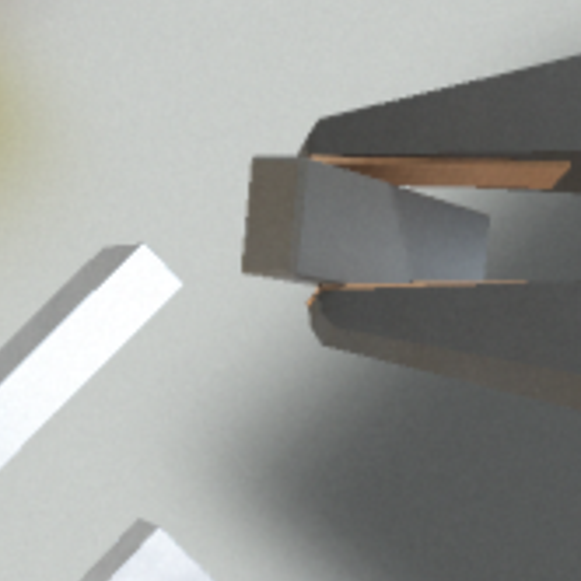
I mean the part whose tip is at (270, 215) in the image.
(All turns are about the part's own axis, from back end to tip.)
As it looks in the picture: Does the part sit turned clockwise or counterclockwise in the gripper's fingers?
clockwise
